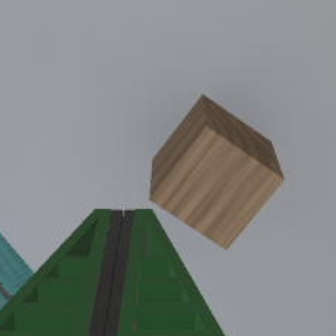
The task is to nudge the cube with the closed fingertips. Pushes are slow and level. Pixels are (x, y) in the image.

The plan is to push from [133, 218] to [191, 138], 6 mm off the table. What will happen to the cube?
It slides, and turns clockwise by about 45° (seen from above).
